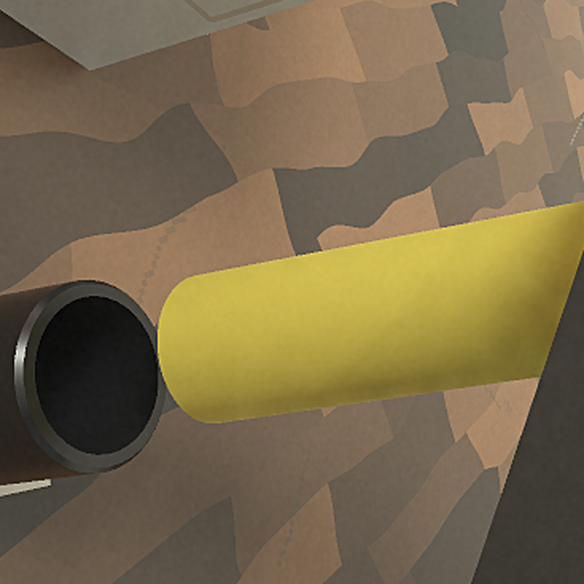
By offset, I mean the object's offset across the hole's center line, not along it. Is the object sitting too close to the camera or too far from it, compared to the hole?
Too far
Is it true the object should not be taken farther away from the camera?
Yes
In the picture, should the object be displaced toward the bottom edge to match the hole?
Yes
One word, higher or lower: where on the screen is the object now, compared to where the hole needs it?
higher
